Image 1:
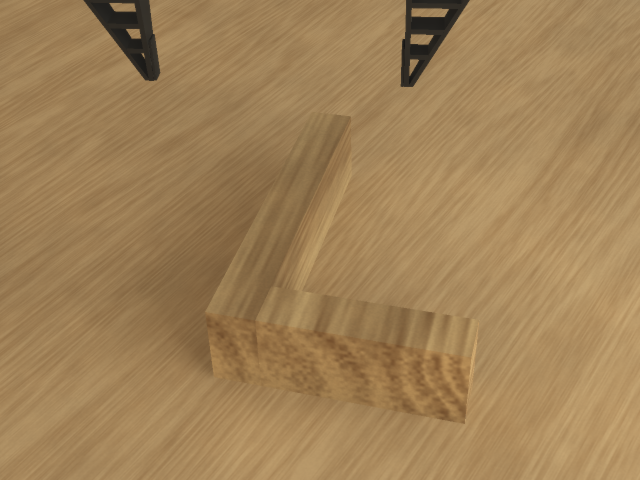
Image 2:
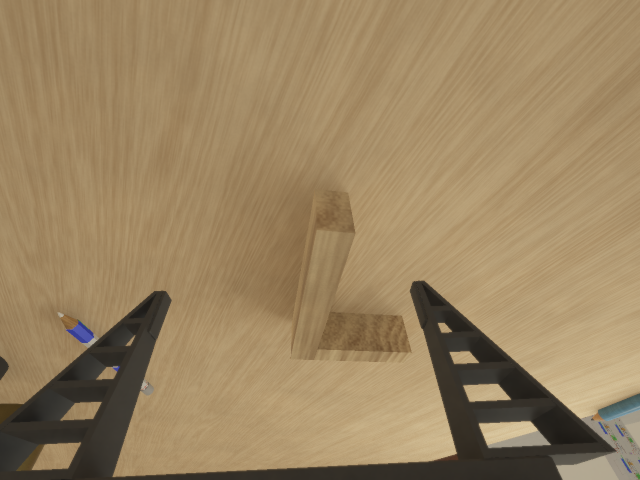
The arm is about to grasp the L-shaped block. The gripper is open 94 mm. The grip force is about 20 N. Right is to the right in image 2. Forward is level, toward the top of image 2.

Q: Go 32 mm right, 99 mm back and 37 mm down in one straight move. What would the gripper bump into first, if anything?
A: Nothing
